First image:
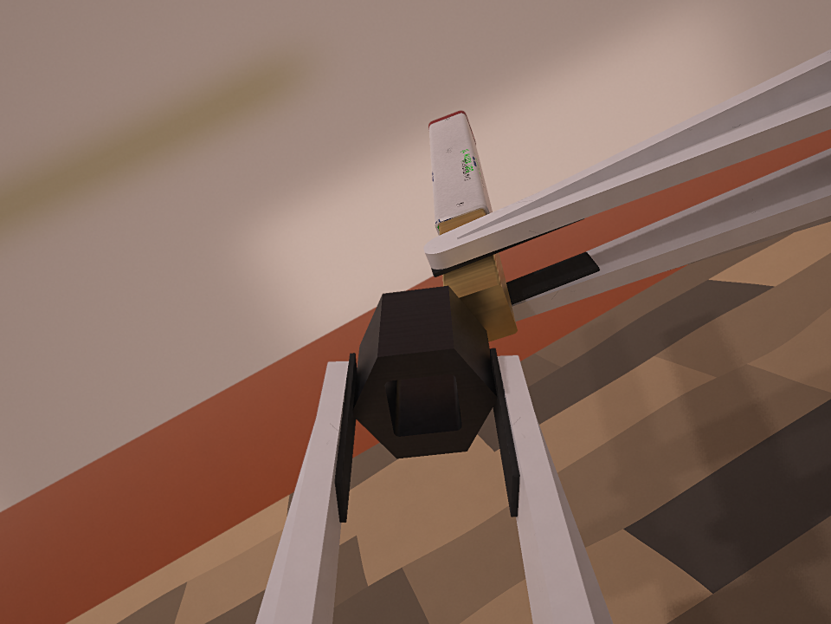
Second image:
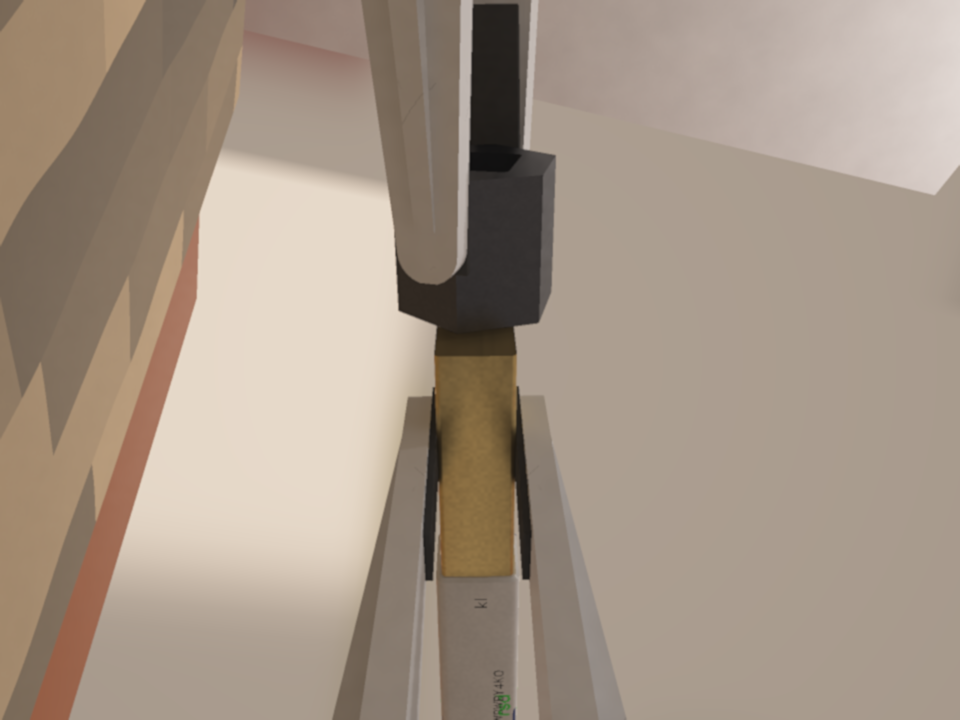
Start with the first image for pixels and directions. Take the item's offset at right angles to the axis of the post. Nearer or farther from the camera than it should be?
farther
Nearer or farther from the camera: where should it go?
nearer
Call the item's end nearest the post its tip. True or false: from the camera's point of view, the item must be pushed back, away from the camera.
False
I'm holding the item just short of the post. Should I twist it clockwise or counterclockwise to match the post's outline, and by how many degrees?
Counterclockwise, 13 degrees.
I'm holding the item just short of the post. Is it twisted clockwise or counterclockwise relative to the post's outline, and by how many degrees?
Clockwise, 13 degrees.
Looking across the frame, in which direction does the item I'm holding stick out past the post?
To the left.
